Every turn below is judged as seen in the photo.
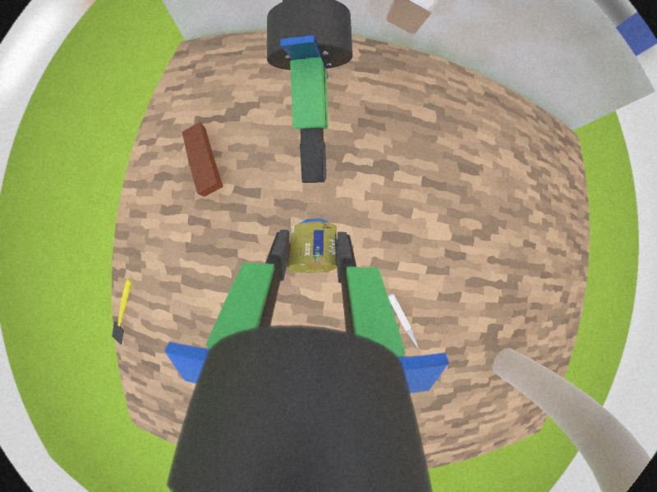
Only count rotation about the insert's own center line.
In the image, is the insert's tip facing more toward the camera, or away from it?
away

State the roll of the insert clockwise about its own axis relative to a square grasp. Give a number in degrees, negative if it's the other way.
-9

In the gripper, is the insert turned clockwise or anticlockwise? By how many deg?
anticlockwise, 9°
